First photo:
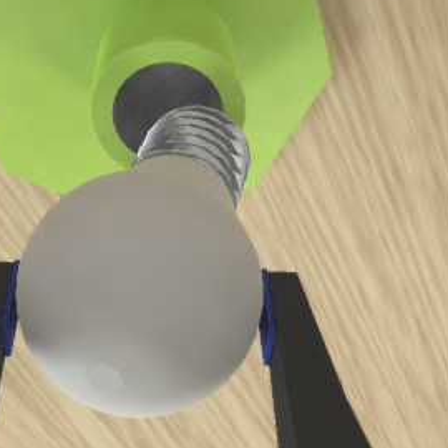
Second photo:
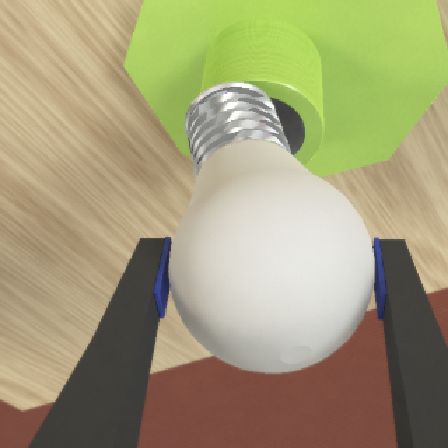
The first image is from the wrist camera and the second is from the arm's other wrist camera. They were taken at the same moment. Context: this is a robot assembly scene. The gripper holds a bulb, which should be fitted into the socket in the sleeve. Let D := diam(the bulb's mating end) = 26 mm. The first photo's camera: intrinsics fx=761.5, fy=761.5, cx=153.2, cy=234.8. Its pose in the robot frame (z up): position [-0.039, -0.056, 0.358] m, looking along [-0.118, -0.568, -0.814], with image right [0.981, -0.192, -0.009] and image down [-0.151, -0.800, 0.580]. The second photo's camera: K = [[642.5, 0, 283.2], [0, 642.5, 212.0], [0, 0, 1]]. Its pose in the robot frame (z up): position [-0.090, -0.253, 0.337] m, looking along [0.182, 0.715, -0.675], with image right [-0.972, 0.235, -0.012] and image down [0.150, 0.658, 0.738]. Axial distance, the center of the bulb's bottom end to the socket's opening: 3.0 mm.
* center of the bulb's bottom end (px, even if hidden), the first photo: x=198, y=151
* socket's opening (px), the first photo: x=167, y=114
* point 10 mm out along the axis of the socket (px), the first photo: x=168, y=134
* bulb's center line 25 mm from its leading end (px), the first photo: x=175, y=206
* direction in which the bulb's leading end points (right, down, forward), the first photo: [0.25, -0.56, 0.79]
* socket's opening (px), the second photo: x=259, y=132
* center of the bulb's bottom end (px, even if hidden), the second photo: x=230, y=117
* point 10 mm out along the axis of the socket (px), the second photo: x=258, y=156
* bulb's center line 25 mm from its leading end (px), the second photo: x=246, y=178
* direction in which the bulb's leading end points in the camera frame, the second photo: [-0.23, -0.71, 0.67]
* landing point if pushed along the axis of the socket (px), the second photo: x=230, y=111
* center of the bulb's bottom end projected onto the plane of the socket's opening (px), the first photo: x=198, y=145

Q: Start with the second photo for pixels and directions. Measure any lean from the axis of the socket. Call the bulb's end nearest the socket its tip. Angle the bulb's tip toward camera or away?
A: toward

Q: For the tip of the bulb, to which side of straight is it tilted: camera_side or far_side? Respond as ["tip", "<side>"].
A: ["tip", "far_side"]

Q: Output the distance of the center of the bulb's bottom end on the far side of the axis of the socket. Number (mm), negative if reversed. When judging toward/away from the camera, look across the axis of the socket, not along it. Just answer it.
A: -7.1

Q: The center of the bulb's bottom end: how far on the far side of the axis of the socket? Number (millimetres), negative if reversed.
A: -7.1

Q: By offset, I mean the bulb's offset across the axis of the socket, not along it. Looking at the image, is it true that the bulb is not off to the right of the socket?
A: Yes

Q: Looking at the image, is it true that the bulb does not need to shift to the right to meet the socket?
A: No

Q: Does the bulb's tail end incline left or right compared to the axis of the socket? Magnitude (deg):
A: 14° right

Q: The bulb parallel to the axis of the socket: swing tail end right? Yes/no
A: no
